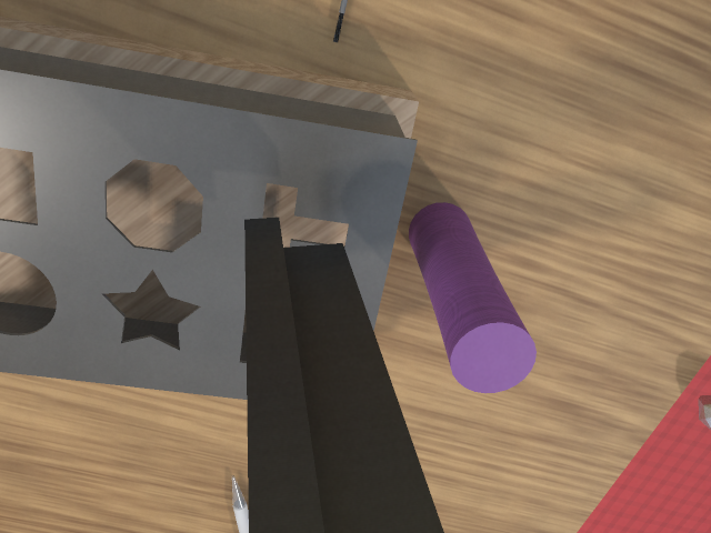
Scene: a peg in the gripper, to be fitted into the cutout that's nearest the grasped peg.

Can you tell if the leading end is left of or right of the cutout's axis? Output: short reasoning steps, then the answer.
Leading end at (296, 259), cutout at (304, 230)
Gap along the axis ≈ 29.1 mm
Pushed straight in, it lands at (299, 230)
Its miss has a component of 4.8 px left
Scale that way ≈ 2.29 px/mm
Offset = 4.8 / 2.29 = 2.1 mm
Answer: Left

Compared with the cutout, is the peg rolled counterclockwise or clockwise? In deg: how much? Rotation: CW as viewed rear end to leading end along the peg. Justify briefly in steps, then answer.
Across its leading end, its midline runs from (248, 263) to (342, 255)
Matched to the cutout, that would run from (248, 255) to (342, 263)
So it's rolled about 10° counterclockwise
Answer: 10° counterclockwise

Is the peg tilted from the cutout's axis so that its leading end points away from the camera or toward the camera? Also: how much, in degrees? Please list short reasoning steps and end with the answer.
Leading end at (296, 259)
50 mm back along its center line: (309, 331)
If it were straight, that would be at (288, 329)
The difference has a component of 0.9 px away from the camera
At about 2.65 px/mm, that's 0.9 / 2.65 = 0.3 mm
Its rear end leans asin(0.3 / 50) = 0° that way
Answer: 0°

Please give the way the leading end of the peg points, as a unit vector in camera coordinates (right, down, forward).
[-0.17, -0.47, 0.87]

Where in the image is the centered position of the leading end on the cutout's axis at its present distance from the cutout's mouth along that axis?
(301, 259)
